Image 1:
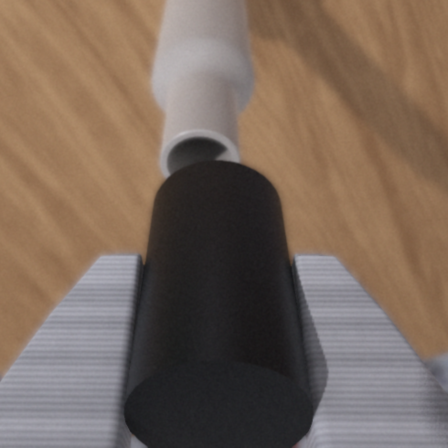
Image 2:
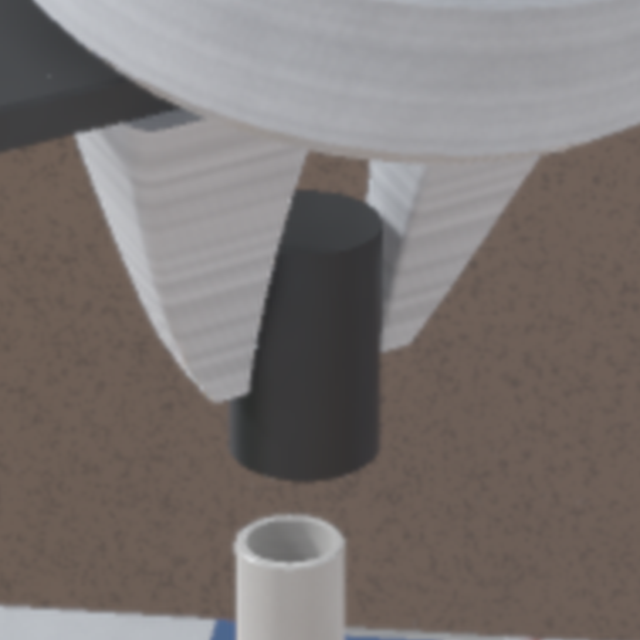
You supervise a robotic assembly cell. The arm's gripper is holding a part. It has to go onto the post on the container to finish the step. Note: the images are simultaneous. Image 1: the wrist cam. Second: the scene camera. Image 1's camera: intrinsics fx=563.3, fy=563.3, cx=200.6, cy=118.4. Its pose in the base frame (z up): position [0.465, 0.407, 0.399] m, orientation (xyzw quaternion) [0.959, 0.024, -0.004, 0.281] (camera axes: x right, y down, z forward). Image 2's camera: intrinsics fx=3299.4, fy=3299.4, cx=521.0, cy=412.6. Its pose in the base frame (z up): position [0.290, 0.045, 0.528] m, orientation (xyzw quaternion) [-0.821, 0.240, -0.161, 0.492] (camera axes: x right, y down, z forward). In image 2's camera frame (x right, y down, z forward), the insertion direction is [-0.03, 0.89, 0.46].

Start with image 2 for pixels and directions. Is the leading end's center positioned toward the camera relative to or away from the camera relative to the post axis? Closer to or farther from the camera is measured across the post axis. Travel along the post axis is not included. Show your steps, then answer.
Image 2: leading end at (304, 446), post at (290, 540)
Image 1: leading end at (217, 210), post at (200, 164)
Let g be the gap along the axis, d the offset away from image 2's camera, and s the offset to the right in image 2
s ≈ 1.8 mm
In image 2 it looks 11.4 mm out along the axis: 0.87 g + 0.5 d = 11.4
In image 1 it looks 6.5 mm out along the axis: 0.61 g - 0.68 d + 0.41 s = 6.5
Solving: g = 11.9 mm, d = 2.2 mm
Final answer: away

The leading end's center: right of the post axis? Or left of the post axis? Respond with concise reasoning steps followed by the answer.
Leading end at (304, 446), post at (290, 540)
Gap along the axis ≈ 12.0 mm
Pushed straight on, it lands at (304, 532)
Its miss has a component of 14.9 px right
Scale that way ≈ 8.13 px/mm
Offset = 14.9 / 8.13 = 1.8 mm
Final answer: right
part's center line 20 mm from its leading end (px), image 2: (304, 298)
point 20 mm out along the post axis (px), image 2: (289, 396)
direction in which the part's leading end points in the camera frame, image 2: [-0.03, 0.89, 0.46]
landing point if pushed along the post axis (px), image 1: (216, 160)

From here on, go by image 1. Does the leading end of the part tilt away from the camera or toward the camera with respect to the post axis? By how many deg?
0°

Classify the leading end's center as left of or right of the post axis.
right

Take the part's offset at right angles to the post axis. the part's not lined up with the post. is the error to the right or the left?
to the right

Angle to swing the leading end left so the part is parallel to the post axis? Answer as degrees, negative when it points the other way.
0

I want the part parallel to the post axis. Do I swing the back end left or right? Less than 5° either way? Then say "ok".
ok
